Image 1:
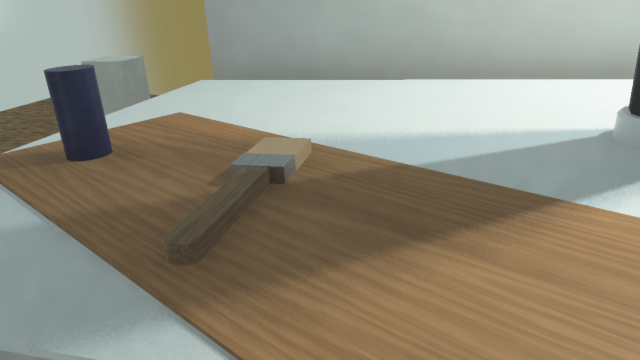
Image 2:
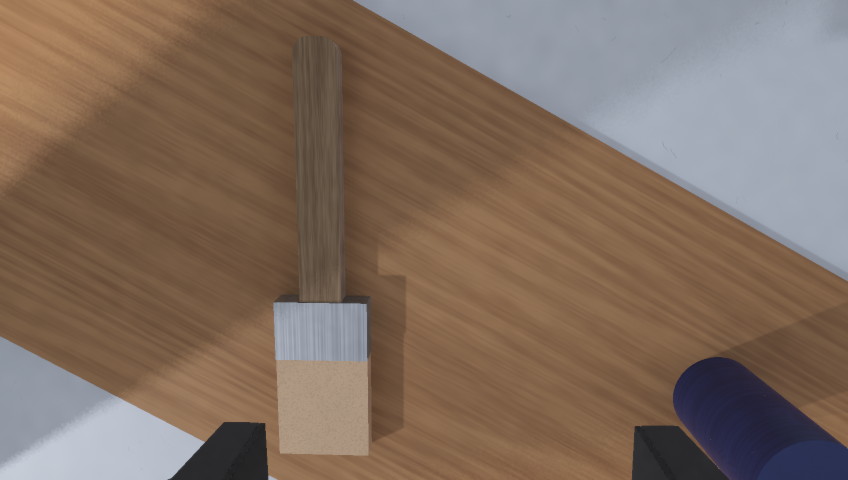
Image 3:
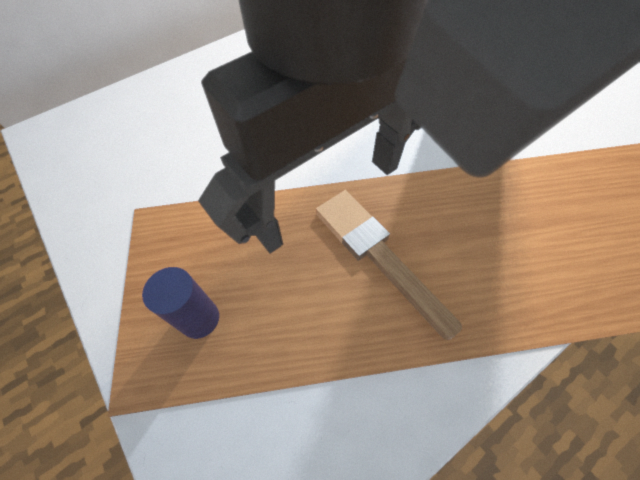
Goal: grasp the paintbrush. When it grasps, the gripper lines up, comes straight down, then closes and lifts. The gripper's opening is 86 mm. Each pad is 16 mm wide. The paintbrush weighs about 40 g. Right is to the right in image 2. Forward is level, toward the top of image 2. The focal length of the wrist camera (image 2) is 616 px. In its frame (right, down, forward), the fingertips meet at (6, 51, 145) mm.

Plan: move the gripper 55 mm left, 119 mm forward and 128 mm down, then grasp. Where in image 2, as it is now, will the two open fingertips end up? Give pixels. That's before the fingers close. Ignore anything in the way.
(210, 24) and (418, 20)

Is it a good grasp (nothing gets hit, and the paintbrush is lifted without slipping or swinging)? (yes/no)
no

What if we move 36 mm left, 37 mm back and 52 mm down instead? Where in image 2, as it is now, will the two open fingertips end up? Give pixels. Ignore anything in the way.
(209, 473) and (467, 476)

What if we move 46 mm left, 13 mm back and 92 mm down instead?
(219, 359) and (439, 360)
